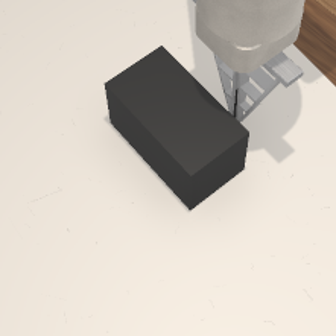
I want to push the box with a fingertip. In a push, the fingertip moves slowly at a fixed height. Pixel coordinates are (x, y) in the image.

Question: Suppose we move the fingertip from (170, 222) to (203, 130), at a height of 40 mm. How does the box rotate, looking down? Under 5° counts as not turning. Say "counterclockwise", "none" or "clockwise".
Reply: counterclockwise
